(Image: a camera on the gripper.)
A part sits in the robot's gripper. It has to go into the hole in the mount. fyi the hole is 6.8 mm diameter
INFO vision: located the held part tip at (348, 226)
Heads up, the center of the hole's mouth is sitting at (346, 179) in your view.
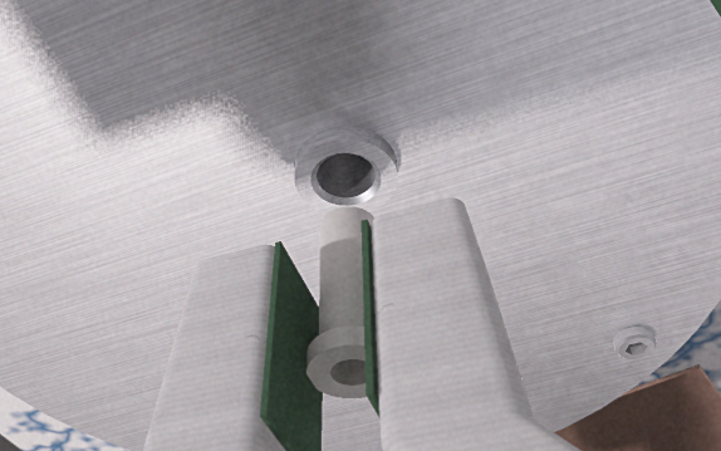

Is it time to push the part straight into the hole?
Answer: Yes. It's lined up and straight, so guide it straight in.
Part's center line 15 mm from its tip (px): (351, 341)
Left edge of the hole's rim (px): (316, 180)
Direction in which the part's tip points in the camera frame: [-0.01, -0.66, 0.75]
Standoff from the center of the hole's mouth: 0.77 cm
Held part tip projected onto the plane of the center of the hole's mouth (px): (347, 179)
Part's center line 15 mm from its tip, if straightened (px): (350, 341)
